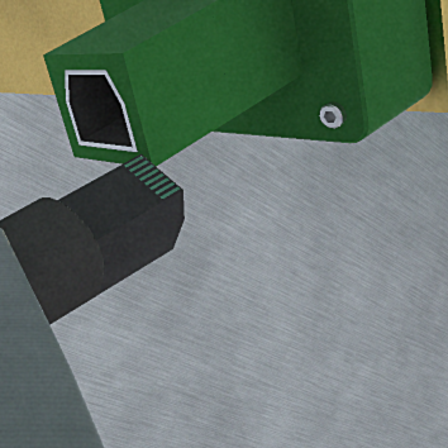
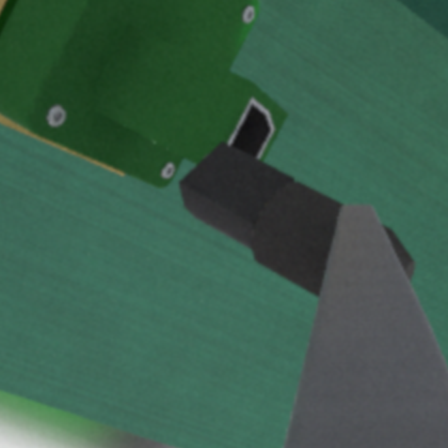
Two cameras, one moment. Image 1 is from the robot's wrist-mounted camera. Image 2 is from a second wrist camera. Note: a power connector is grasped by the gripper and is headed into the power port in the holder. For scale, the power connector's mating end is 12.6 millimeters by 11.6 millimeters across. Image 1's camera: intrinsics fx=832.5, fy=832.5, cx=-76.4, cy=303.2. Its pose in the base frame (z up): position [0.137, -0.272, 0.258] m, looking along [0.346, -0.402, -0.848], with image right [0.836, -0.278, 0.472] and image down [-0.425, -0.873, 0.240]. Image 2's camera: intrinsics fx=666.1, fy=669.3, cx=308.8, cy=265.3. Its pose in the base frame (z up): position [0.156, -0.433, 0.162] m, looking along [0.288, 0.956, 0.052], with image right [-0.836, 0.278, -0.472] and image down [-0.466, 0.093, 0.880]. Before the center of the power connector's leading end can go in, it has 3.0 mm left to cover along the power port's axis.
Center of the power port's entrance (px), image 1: (96, 109)
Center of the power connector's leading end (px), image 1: (154, 197)
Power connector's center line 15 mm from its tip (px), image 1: (78, 241)
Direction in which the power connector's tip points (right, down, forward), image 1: [0.82, -0.47, 0.32]
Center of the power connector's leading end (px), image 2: (204, 182)
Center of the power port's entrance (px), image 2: (249, 140)
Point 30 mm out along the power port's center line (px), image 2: (370, 200)
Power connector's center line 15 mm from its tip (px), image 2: (267, 216)
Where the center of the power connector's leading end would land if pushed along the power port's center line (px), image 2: (192, 176)
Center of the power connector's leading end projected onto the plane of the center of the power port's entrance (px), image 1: (168, 188)

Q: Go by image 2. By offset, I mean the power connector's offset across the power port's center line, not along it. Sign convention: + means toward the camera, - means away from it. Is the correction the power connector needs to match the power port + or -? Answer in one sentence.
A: The correction is -.

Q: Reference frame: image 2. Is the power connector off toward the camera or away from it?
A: toward

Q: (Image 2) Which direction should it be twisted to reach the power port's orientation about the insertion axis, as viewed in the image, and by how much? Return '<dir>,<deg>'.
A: counterclockwise,34

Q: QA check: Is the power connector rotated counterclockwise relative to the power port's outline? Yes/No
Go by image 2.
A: No

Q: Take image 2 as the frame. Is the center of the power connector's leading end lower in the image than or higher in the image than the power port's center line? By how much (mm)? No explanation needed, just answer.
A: 12 mm lower
